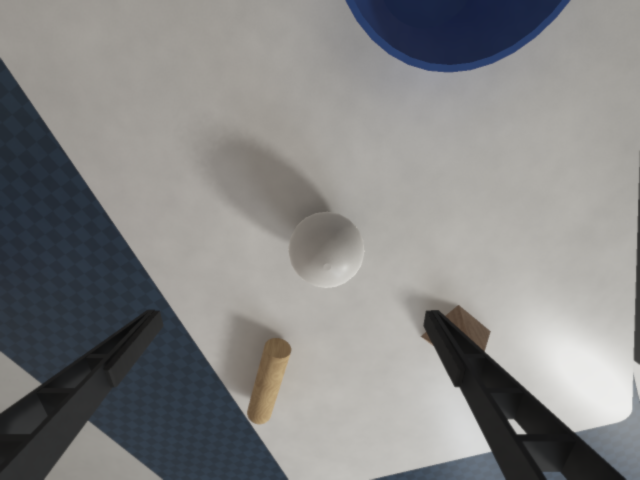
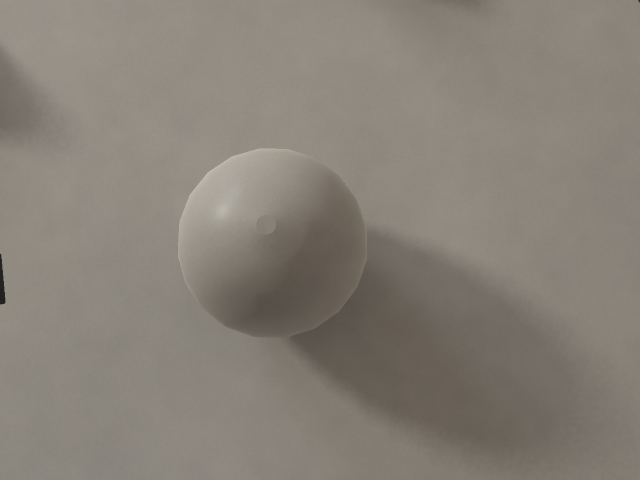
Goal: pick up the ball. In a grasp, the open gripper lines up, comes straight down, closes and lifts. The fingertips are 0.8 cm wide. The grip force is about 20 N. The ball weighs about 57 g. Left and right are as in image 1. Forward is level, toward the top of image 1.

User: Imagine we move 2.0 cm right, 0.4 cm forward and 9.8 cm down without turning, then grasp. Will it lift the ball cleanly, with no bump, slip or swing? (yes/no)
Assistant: no

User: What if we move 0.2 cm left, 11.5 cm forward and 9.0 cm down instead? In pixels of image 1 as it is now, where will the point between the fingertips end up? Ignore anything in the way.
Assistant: (296, 34)

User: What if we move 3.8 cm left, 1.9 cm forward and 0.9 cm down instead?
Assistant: (198, 263)
